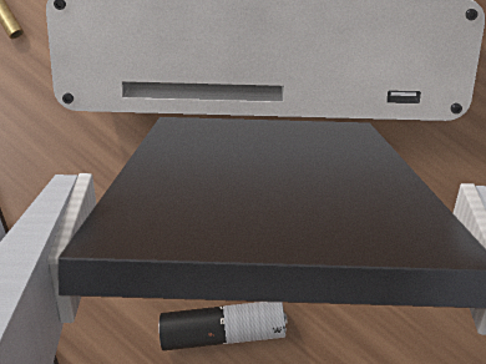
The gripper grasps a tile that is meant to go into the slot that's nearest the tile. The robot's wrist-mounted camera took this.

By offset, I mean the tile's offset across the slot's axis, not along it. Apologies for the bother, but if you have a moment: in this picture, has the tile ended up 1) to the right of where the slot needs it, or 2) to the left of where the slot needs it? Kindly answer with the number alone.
1

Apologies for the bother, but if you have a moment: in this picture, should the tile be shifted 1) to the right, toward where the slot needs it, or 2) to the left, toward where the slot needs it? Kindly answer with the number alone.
2

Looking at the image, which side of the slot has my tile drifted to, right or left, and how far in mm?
Right, 21.2 mm

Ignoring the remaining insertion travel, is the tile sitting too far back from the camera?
No.

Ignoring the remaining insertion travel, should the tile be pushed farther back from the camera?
Yes.

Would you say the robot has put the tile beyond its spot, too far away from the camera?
No

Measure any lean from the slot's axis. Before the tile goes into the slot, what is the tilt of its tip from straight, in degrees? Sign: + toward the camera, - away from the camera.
-14°

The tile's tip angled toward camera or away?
away
